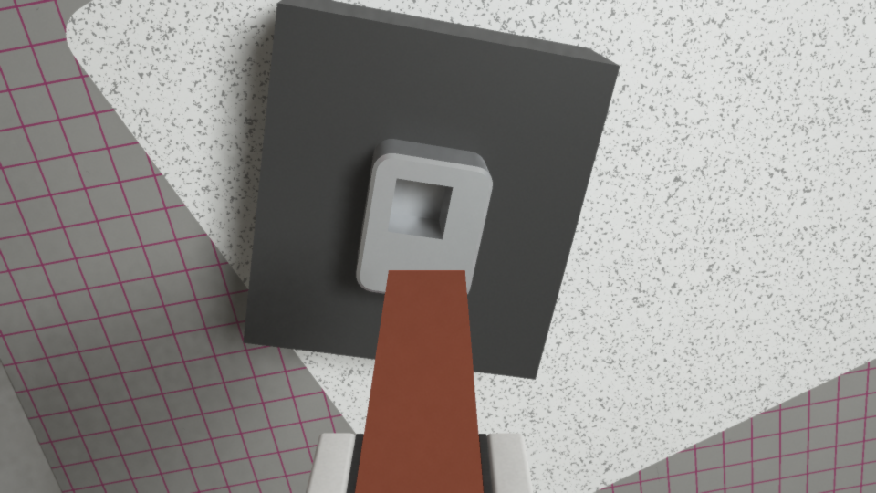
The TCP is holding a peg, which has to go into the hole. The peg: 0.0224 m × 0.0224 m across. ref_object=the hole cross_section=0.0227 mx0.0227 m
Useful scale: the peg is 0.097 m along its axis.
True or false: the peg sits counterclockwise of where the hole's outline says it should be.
True.

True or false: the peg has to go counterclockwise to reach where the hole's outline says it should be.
False.

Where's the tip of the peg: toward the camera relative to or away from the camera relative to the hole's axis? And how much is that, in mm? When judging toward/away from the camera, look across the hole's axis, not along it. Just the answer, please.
Away, 0.1 mm

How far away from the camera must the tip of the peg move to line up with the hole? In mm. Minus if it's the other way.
-0.1

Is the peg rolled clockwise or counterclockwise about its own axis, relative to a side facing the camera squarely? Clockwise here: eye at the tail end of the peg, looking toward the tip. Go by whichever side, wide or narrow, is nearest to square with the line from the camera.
Counterclockwise
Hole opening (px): (420, 209)
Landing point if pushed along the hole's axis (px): (416, 210)
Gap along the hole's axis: 83.4 mm

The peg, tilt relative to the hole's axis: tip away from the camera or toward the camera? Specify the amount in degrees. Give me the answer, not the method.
Away, 1°
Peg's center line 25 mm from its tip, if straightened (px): (431, 347)
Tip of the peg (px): (427, 304)
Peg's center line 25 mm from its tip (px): (425, 346)

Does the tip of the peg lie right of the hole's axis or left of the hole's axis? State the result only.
Left

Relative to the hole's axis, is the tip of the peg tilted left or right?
Right

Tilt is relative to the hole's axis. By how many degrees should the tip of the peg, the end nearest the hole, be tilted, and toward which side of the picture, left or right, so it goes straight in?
4° to the left
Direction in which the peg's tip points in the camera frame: [0.00, -0.37, 0.93]
